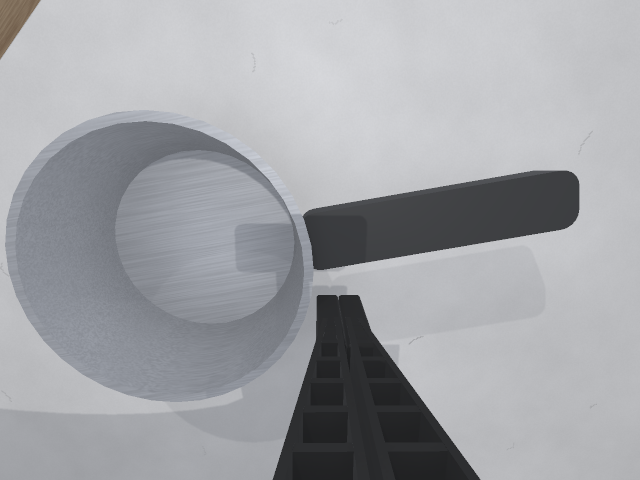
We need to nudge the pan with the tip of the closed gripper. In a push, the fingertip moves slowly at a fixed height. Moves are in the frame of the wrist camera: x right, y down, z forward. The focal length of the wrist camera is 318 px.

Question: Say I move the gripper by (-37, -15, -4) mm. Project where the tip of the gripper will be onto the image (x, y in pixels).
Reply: (251, 283)

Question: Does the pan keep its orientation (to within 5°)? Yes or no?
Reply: Yes

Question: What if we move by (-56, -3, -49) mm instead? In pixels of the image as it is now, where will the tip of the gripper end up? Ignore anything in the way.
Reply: (150, 348)

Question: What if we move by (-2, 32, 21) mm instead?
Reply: (331, 370)
